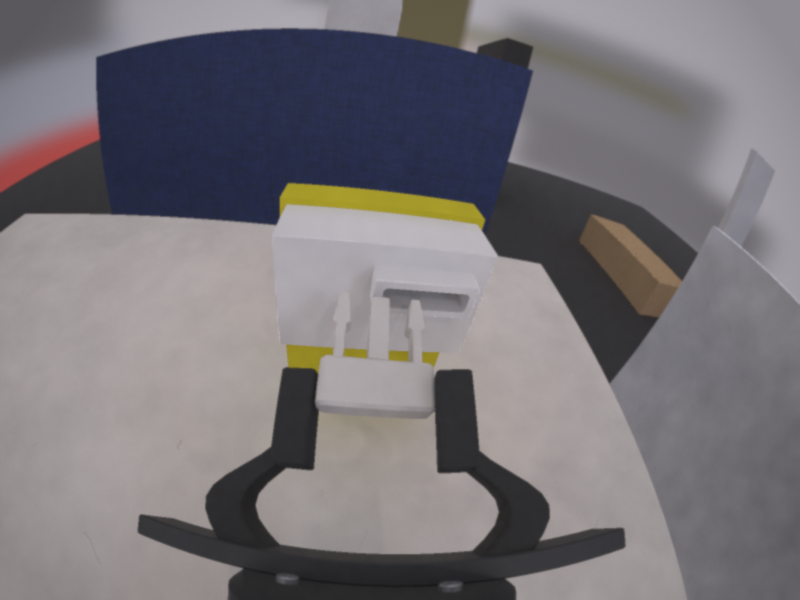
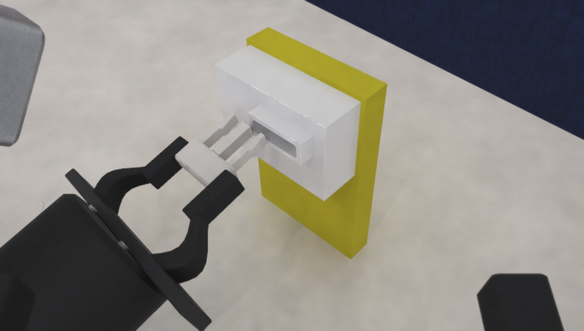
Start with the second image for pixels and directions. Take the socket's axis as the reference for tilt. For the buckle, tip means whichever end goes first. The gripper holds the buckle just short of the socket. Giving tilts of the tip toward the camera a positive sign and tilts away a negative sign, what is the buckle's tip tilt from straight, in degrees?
+14°
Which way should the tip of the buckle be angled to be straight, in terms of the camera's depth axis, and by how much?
Away from the camera, 14°
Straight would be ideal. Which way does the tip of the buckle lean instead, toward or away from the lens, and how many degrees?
Toward the lens, 14°
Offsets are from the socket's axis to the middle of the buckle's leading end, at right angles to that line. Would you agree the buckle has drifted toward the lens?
No
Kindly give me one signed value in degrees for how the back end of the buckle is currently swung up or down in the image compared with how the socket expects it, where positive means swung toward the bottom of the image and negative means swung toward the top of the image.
+8°
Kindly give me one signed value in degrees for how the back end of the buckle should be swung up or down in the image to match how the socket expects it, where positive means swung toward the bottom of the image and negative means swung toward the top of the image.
-8°
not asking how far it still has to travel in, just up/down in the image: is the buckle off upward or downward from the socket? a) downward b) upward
b
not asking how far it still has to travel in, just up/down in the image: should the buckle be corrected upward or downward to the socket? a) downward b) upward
a
